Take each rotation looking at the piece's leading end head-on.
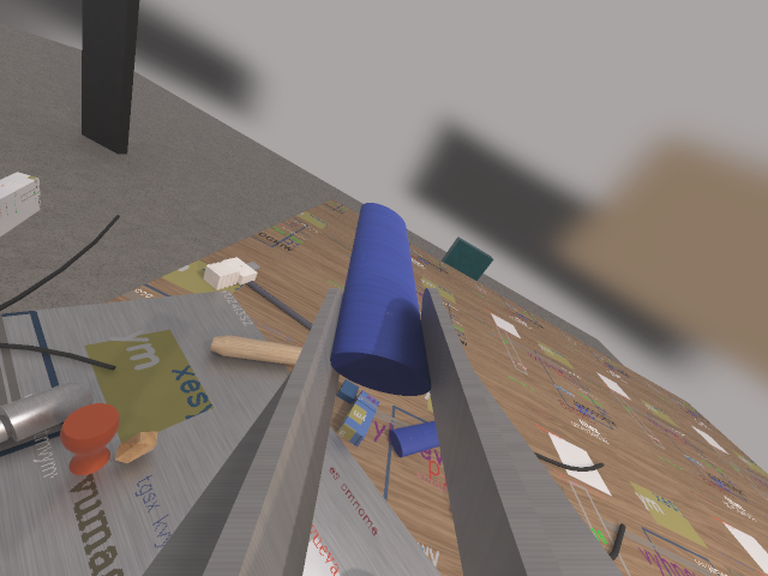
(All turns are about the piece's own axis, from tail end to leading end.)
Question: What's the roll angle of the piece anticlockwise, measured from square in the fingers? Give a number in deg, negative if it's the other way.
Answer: +28

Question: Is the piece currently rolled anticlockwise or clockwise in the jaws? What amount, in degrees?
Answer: 28° anticlockwise
